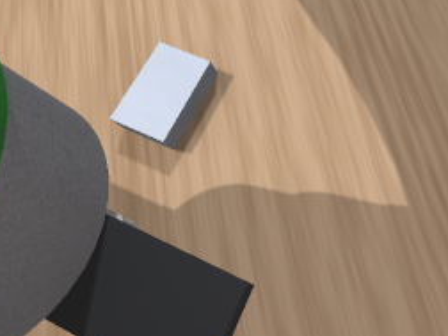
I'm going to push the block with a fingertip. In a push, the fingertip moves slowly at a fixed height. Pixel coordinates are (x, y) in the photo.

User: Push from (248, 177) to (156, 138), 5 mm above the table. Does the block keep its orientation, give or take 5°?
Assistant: No.
